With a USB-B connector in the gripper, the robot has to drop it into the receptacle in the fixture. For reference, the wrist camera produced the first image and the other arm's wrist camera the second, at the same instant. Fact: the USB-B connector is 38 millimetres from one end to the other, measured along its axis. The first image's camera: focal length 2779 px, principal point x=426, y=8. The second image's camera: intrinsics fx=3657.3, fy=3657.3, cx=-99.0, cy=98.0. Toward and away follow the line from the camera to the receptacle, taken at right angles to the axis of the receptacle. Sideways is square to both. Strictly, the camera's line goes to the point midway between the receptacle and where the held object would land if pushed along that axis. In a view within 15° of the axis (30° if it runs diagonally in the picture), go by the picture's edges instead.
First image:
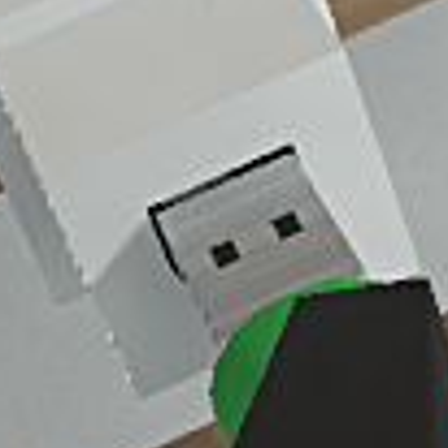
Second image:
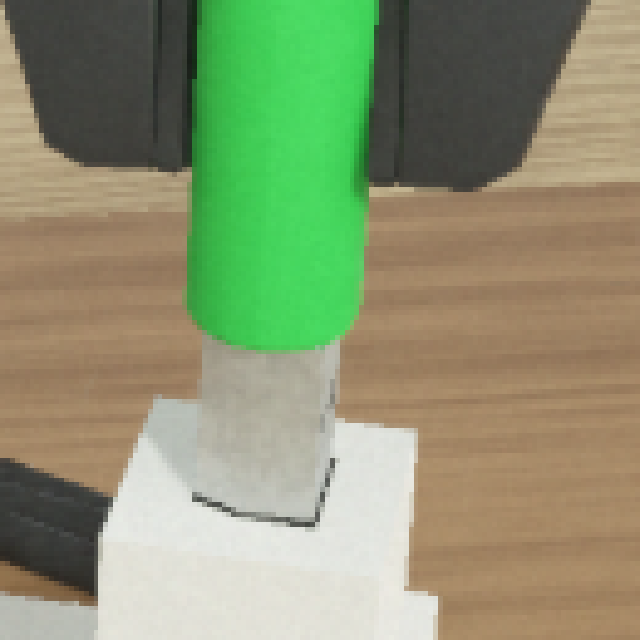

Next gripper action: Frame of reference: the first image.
It's lined up and straight, so push it straight in.
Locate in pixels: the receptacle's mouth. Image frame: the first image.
x=240, y=228
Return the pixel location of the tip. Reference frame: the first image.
x=241, y=230
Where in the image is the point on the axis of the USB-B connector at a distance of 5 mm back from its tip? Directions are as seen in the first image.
x=271, y=282
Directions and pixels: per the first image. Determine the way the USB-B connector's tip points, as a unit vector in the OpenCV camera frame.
[-0.36, -0.49, 0.79]
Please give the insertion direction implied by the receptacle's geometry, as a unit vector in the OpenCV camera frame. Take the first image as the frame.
[-0.36, -0.49, 0.79]
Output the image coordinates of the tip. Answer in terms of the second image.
x=262, y=481
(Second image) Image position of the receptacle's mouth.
x=262, y=483
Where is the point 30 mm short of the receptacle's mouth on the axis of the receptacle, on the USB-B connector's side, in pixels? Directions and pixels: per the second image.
x=289, y=32
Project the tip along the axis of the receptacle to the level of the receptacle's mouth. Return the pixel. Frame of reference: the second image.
x=262, y=484
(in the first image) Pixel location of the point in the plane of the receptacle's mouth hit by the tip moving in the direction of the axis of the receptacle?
x=241, y=228
